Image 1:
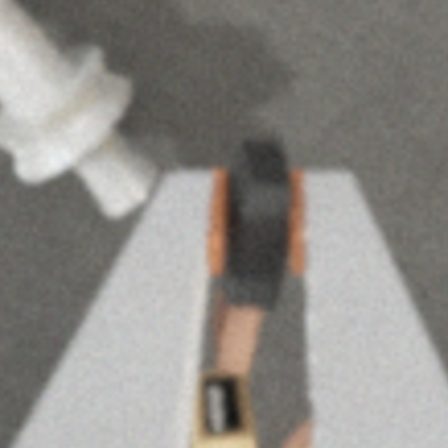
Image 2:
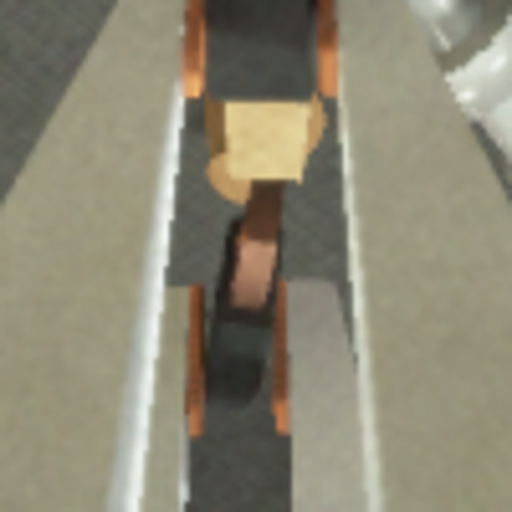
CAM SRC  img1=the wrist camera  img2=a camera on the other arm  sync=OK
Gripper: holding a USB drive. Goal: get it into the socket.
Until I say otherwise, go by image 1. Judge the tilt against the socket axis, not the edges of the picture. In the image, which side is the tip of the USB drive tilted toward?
Left
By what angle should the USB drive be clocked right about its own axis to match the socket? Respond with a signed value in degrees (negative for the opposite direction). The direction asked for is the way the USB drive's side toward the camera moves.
0
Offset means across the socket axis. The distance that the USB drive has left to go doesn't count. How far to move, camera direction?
1.6 mm away from the camera.
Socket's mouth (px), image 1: x=222, y=403
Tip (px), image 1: x=229, y=348
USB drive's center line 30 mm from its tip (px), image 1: x=267, y=162
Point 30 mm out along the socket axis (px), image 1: x=218, y=224
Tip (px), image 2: x=265, y=205
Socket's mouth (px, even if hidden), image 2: x=272, y=132
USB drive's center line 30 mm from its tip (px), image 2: x=231, y=362
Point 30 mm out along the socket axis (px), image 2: x=280, y=302
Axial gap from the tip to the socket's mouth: 10.7 mm
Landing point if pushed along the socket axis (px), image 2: x=262, y=142
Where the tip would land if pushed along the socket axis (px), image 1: x=230, y=410
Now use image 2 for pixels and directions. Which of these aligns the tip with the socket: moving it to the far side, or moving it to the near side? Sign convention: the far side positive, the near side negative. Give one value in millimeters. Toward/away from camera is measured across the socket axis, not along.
1.5
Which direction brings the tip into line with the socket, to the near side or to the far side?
Far side
